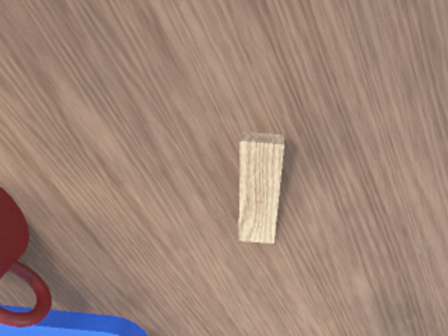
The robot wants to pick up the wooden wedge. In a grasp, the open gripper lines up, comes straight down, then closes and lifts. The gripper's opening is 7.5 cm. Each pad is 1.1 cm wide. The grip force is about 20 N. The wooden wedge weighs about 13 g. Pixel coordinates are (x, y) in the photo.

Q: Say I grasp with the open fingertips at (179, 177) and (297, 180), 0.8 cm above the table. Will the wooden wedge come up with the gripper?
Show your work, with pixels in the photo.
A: Way in: clear.
The fingers overlap it by 0.8 cm from their tips.
Width at the pads: 2.4 cm
Once gripped, the pads press on it head-on.
Weight: about 13 g
Center of mass: (260, 181), 0.2 cm horizontally from the middle of where it's gripped
The pads can hold that.
Answer: Yes.
